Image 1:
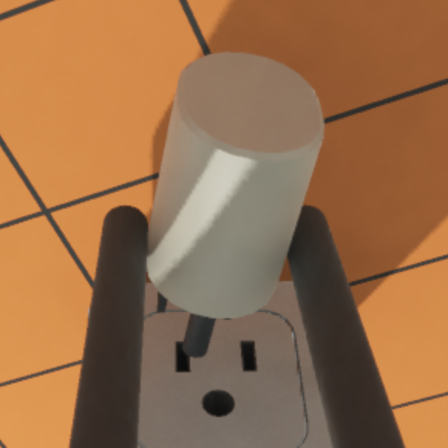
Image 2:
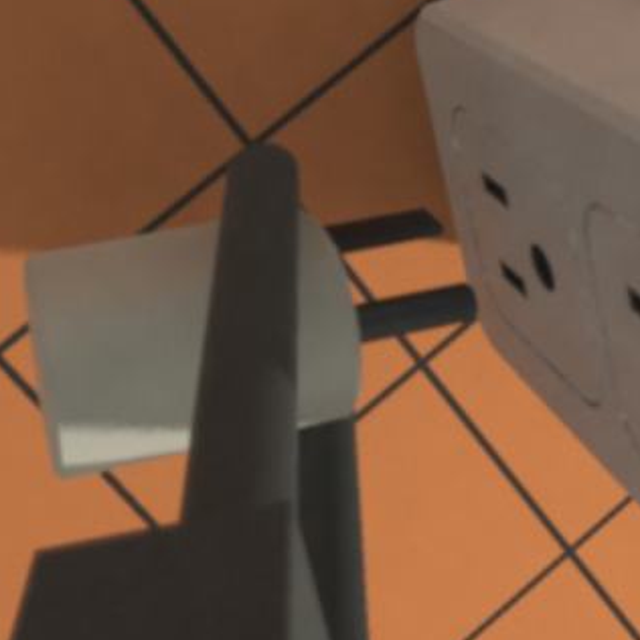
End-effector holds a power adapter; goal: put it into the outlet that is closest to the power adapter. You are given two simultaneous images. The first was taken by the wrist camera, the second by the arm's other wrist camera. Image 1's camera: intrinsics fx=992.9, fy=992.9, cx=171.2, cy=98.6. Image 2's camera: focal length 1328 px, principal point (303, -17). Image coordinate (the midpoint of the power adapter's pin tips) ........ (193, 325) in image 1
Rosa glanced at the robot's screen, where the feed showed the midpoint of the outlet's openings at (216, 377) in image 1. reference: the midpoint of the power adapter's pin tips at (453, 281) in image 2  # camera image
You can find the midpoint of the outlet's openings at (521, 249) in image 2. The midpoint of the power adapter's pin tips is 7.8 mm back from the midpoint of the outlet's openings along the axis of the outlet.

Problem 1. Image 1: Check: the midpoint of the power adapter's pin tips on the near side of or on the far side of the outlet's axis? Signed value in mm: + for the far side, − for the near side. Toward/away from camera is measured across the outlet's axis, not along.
5.7
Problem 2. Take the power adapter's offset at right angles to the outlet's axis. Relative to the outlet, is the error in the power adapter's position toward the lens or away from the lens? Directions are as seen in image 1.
Away from the lens
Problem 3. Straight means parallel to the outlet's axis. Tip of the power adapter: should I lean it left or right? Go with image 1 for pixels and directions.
Right.
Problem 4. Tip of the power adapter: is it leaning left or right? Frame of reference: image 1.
Left.
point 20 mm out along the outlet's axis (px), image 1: (219, 302)
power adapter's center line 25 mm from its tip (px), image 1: (218, 228)
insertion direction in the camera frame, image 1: [0.00, 0.82, 0.57]
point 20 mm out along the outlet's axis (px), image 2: (373, 303)
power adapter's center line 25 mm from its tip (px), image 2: (265, 319)
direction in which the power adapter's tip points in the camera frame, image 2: [0.96, -0.13, 0.26]
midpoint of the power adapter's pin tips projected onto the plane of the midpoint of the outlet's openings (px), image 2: (507, 261)
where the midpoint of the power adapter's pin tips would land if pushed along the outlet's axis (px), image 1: (193, 352)
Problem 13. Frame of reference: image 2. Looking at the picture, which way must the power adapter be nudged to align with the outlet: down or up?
Up
